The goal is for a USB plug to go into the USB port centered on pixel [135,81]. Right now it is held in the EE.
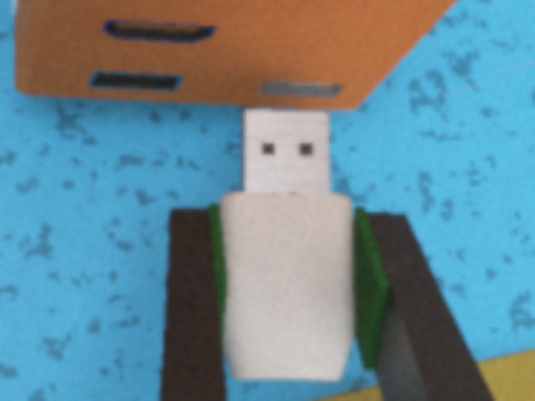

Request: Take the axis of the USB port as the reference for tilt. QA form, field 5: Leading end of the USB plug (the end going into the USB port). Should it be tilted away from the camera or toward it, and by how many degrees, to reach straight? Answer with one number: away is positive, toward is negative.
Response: 7°
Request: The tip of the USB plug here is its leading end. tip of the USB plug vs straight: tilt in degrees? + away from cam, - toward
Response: -7°
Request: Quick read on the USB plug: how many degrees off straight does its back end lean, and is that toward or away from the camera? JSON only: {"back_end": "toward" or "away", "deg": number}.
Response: {"back_end": "away", "deg": 7}
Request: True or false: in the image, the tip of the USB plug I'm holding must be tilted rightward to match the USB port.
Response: False
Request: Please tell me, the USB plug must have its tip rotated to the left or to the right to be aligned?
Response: To the left.
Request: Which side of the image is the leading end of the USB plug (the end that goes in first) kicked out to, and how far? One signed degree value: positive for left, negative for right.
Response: -4°
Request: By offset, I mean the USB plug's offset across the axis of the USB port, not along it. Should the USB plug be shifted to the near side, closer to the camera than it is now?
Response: No
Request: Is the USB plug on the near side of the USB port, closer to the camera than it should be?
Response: Yes
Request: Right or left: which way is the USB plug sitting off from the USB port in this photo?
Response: right
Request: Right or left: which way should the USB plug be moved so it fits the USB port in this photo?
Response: left
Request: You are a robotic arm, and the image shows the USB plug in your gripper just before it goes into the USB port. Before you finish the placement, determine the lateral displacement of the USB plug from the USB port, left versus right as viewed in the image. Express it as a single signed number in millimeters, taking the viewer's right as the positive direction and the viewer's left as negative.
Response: +21 mm
